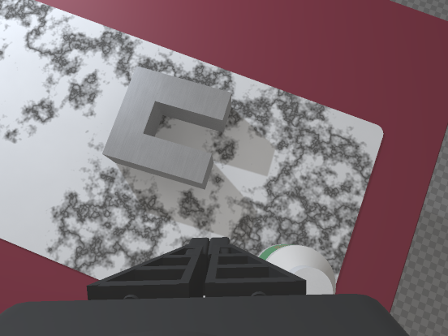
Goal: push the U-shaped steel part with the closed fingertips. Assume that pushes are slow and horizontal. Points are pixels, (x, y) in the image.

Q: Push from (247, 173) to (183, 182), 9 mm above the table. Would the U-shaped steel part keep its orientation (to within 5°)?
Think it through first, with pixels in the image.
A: In the image, it goes mostly left.
The center of mass is at (166, 127).
The push's line passes below the center of mass.
Pushing left, below the center of mass, turns it clockwise.
Answer: No.
